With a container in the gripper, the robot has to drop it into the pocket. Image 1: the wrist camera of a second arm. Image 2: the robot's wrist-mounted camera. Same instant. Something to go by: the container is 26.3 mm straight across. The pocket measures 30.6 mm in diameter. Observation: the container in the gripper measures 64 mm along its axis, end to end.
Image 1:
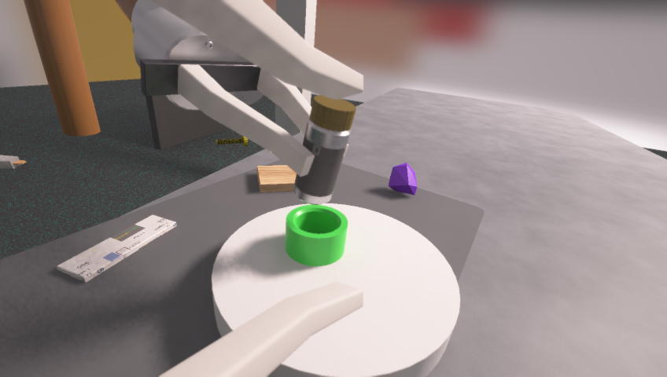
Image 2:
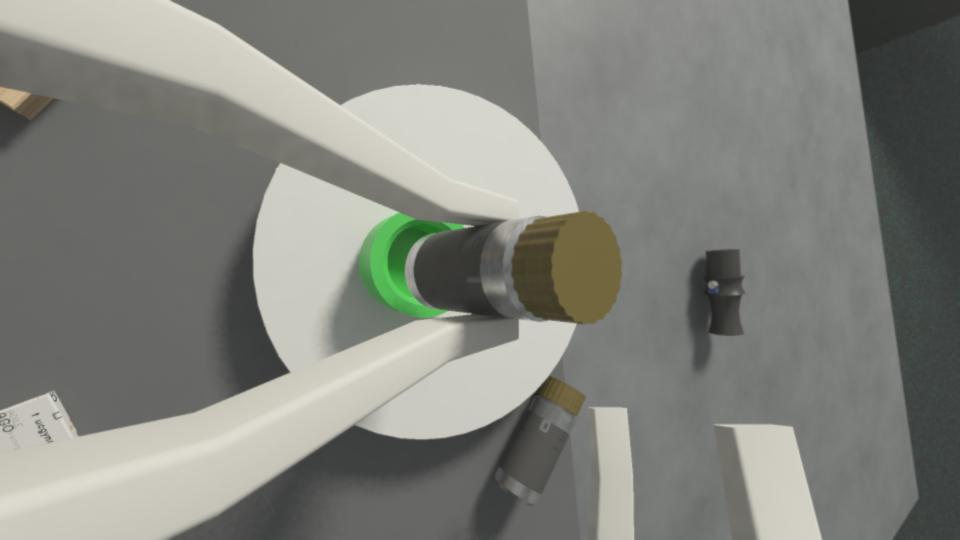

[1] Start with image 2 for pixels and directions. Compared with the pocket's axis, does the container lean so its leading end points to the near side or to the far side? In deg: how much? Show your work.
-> Leading end at (436, 271)
50 mm back along its center line: (541, 268)
If it were straight, that would be at (512, 271)
The difference has a component of 31.6 px to the far side
At about 3.45 px/mm, that's 31.6 / 3.45 = 9.2 mm
Its rear end leans asin(9.2 / 50) = 11° that way, so its leading end points to the near side
Final answer: Near side, 11°
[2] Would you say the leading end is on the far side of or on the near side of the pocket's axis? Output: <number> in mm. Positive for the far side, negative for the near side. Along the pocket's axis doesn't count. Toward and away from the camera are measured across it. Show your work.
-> Image 2: leading end at (436, 271), pocket at (426, 261)
Image 1: leading end at (312, 194), pocket at (317, 219)
Let g be the gap along the axis, d the offset away from image 2's camera, and s the offset downward in image 2
s ≈ 3.5 mm
In image 2 it looks 3.2 mm out along the axis: 0.33 g + 0.94 d - 0.03 s = 3.2
In image 1 it looks 16.6 mm out along the axis: 0.85 g - 0.33 d - 0.41 s = 16.6
Solving: g = 19.9 mm, d = -3.5 mm
Final answer: -3.5
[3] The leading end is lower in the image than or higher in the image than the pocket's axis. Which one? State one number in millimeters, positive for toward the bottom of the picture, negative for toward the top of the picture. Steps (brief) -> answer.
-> Leading end at (436, 271), pocket at (426, 261)
Gap along the axis ≈ 19.9 mm
Pushed straight in, it lands at (418, 271)
Its miss has a component of 8.9 px toward the bottom of the picture
Scale that way ≈ 2.52 px/mm
Offset = 8.9 / 2.52 = 3.5 mm
Final answer: 3.5
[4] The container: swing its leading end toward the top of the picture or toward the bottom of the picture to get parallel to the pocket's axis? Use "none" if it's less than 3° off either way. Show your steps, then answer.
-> Leading end at (436, 271)
50 mm back along its center line: (541, 268)
If it were straight, that would be at (512, 271)
The difference has a component of 2.0 px toward the top of the picture
At about 4.12 px/mm, that's 2.0 / 4.12 = 0.5 mm
Its rear end leans asin(0.5 / 50) = 1° that way, so its leading end points toward the bottom of the picture
Final answer: none
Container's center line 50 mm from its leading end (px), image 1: (329, 126)
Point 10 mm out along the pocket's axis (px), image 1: (318, 207)
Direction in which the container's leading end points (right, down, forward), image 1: [-0.24, 0.82, 0.52]
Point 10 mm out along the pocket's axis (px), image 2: (435, 261)
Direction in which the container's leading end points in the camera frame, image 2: [-0.61, 0.01, 0.79]
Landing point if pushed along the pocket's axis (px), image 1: (310, 219)
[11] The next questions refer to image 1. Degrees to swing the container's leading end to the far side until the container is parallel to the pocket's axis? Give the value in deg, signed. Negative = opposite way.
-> -6
